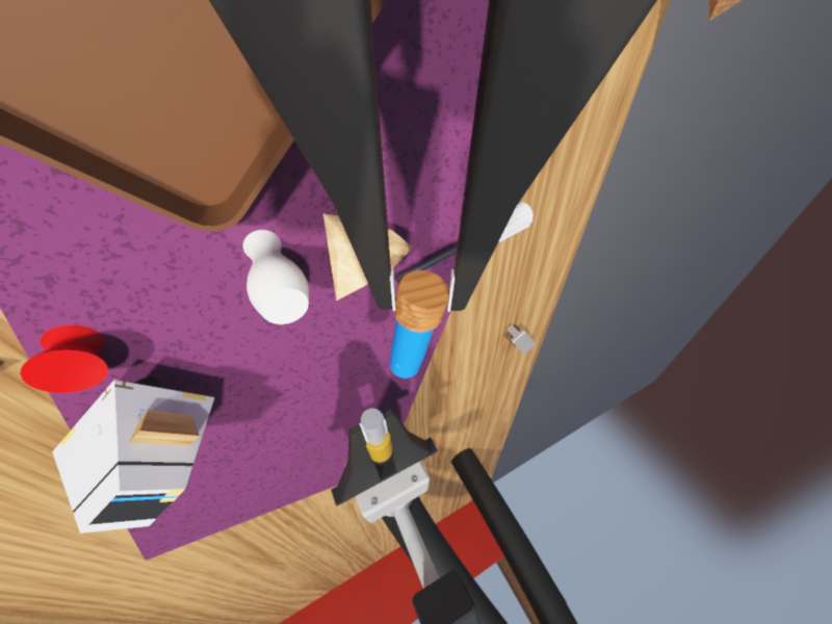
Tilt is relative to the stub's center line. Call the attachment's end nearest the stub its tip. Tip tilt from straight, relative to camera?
2° away from the camera.
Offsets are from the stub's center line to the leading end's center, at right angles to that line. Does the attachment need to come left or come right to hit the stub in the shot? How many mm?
Left, 21.5 mm
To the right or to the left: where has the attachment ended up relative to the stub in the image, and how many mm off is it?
To the right, 21.5 mm
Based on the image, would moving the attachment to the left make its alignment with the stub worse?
No
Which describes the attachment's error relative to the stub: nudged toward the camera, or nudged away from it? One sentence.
It's nudged away from the camera.
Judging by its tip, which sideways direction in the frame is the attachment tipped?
Left
